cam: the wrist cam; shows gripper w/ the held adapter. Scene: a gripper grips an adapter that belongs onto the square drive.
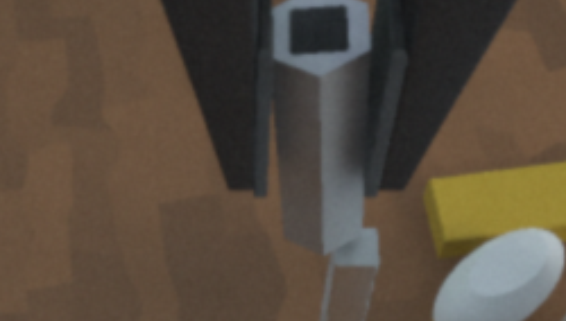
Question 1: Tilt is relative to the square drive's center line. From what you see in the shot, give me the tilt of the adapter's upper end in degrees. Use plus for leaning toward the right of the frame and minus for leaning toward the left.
-5°

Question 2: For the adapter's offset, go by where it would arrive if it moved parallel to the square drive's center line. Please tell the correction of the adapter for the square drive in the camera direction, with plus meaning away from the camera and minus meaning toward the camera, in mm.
-3.1 mm

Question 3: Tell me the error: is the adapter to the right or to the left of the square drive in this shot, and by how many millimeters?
To the left, 5.6 millimeters

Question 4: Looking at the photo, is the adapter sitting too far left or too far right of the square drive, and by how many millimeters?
Too far left, 5.6 mm

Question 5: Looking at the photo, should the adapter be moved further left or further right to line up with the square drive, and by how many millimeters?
Further right, 5.6 mm
